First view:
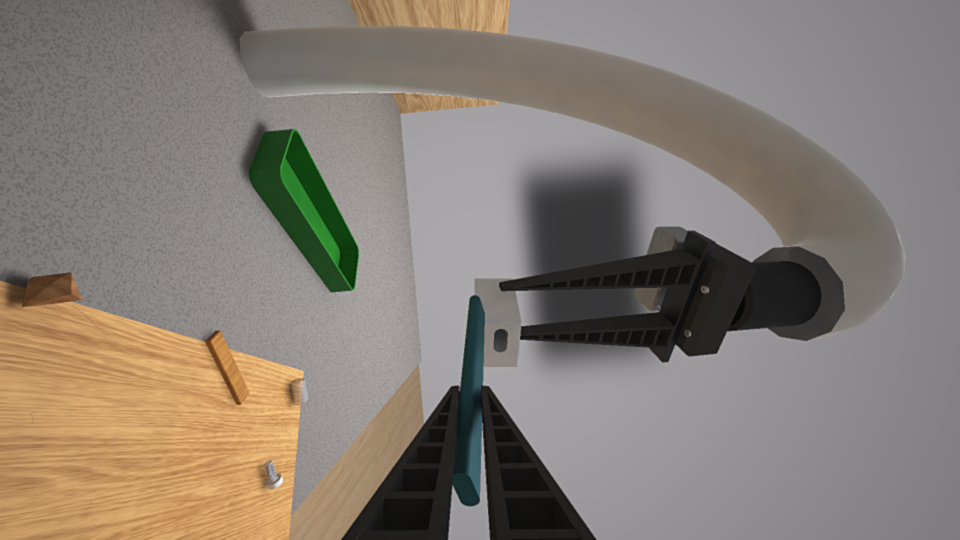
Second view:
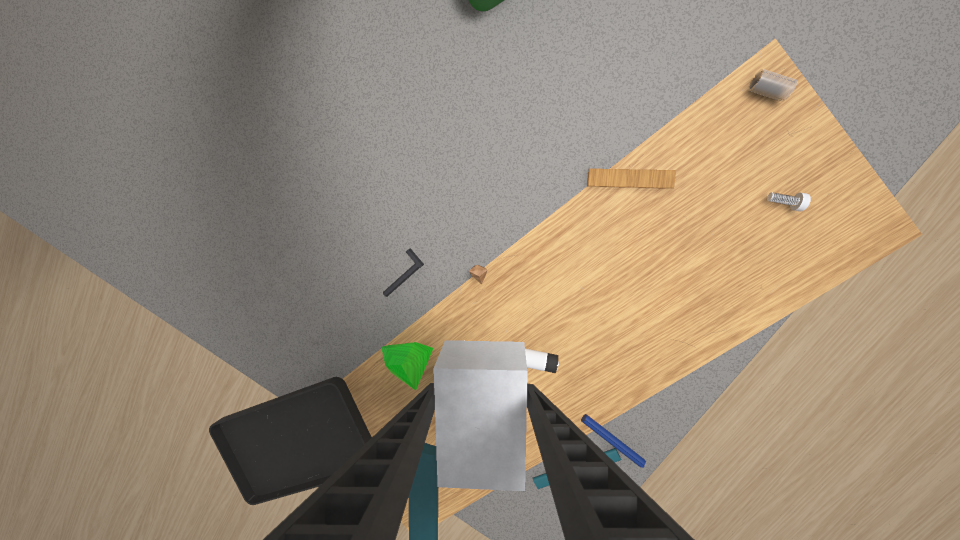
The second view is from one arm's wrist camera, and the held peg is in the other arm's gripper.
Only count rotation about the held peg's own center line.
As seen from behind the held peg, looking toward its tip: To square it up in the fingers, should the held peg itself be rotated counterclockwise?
no
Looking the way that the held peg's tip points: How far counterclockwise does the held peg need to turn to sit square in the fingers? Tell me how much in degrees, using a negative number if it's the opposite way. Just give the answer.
-17
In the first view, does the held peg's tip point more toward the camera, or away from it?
away
